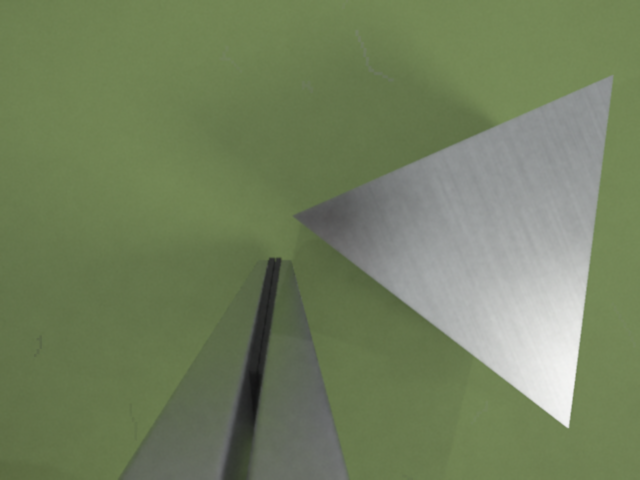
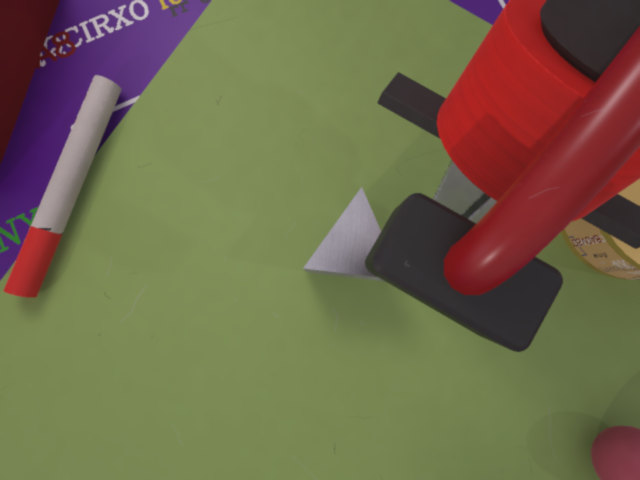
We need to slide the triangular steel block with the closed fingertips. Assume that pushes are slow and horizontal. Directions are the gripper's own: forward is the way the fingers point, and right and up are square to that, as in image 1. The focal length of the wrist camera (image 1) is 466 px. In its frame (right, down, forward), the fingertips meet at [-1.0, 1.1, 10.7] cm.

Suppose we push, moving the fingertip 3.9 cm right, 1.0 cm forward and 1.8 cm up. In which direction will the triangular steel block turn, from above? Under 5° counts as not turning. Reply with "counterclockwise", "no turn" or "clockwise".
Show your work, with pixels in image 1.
The push goes from [276, 287] to [448, 201].
In image 1, it goes mostly right.
The center of mass is at [451, 234]. Projected to the push's height, it's at [431, 231].
The push's line passes above the center of mass.
Pushing right, above the center of mass, turns it clockwise.
Answer: clockwise

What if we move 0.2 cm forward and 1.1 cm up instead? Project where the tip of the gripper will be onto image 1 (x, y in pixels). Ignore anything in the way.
[275, 243]

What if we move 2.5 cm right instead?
[384, 288]
